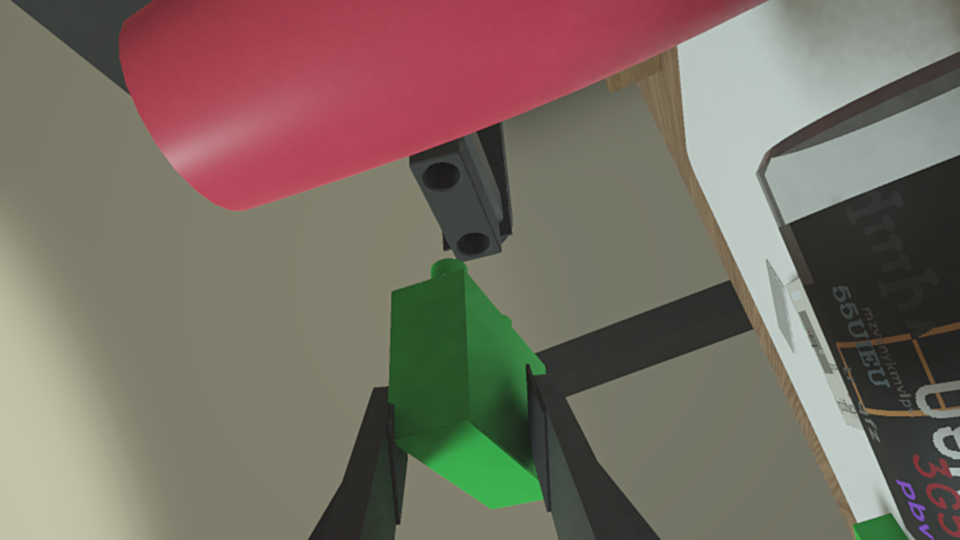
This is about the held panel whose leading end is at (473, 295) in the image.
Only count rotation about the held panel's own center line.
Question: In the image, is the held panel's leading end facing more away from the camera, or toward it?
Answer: away
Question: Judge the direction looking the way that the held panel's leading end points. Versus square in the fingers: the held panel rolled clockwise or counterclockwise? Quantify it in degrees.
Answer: counterclockwise, 24 deg
